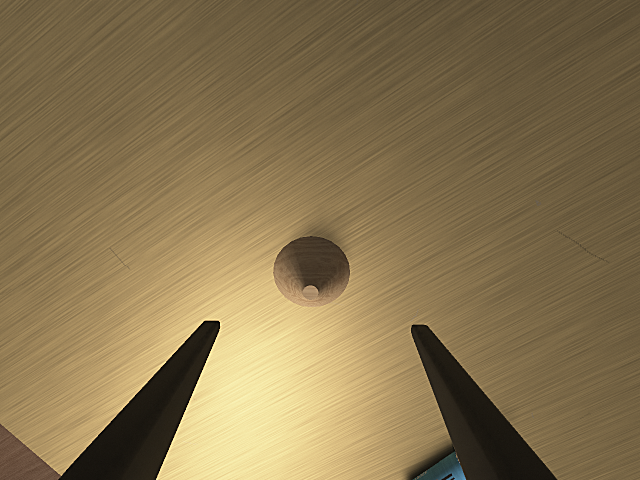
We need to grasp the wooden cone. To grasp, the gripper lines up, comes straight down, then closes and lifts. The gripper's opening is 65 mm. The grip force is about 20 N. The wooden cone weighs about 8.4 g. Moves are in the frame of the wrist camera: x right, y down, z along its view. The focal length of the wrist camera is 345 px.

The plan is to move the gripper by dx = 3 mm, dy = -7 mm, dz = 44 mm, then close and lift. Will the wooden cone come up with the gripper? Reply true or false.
false
